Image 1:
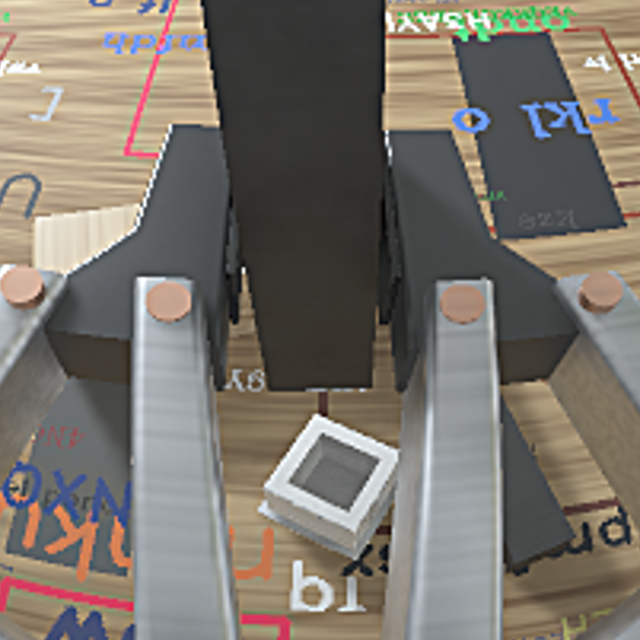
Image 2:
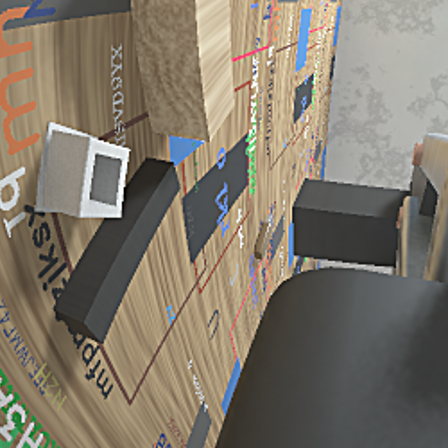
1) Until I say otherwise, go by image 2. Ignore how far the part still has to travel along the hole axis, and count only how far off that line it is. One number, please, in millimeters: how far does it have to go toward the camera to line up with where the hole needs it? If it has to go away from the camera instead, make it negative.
-3 mm
